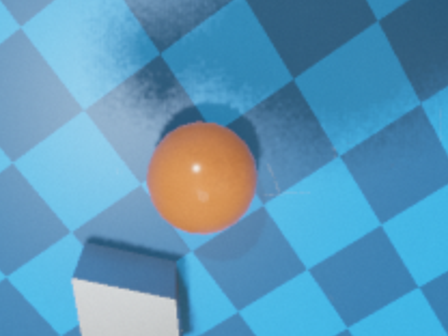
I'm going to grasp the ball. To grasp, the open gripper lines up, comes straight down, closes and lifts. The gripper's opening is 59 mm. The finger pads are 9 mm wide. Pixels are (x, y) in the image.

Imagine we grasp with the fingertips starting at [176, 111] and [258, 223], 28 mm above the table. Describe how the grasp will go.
It's held firmly, and lifts cleanly.
